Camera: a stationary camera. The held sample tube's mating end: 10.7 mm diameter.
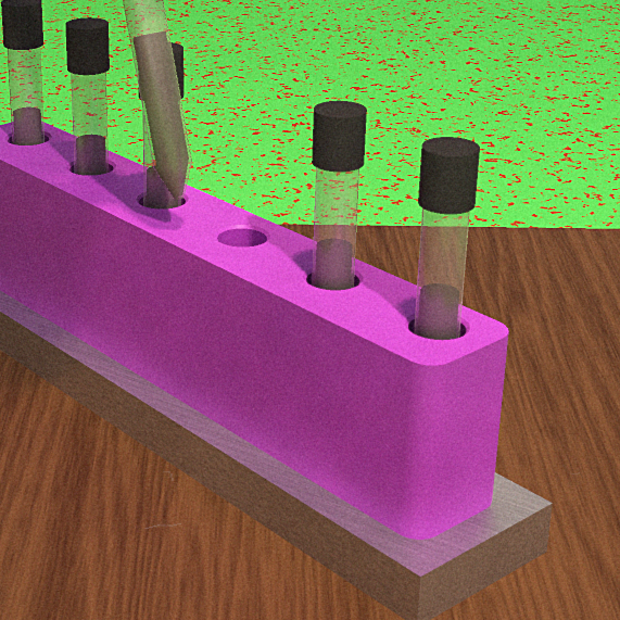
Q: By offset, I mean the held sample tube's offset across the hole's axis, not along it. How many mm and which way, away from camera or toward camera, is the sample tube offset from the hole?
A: 2 mm away from the camera.
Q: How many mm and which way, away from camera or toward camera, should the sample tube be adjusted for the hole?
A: 2 mm toward the camera.
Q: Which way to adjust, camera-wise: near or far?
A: Near.
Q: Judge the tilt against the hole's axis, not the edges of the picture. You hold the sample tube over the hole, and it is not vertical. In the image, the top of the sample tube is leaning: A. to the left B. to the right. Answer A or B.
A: A
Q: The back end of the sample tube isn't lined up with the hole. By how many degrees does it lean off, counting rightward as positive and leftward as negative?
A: -10°
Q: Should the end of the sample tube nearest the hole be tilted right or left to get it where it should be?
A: left
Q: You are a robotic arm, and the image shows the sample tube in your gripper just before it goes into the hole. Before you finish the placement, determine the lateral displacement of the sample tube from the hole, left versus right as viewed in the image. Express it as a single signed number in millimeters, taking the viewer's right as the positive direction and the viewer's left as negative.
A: -17 mm
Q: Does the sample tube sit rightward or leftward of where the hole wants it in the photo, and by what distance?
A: Leftward, 17 mm
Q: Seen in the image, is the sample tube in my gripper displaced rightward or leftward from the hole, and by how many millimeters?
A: Leftward, 17 mm
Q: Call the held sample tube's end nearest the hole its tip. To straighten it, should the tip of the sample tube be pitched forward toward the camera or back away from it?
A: The tip should be pitched back away from the camera.
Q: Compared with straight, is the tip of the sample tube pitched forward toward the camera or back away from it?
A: The tip is pitched forward toward the camera.
